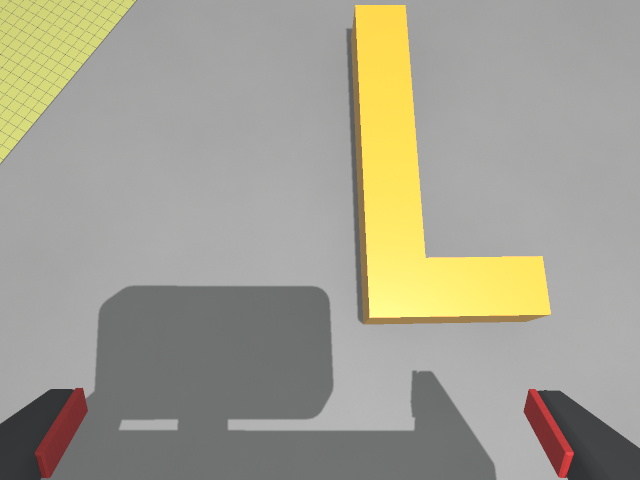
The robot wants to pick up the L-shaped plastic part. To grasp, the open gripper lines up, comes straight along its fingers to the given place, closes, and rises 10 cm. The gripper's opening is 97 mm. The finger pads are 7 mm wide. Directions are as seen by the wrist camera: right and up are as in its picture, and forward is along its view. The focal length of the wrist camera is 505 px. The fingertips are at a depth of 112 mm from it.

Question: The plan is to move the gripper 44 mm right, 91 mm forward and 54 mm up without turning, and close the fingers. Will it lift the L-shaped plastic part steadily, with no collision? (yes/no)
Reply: yes

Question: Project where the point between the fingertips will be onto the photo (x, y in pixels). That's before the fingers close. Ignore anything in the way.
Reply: (423, 192)

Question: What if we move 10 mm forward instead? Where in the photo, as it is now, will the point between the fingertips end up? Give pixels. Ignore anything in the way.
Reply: (308, 386)

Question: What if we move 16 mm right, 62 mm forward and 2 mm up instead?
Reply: (357, 337)
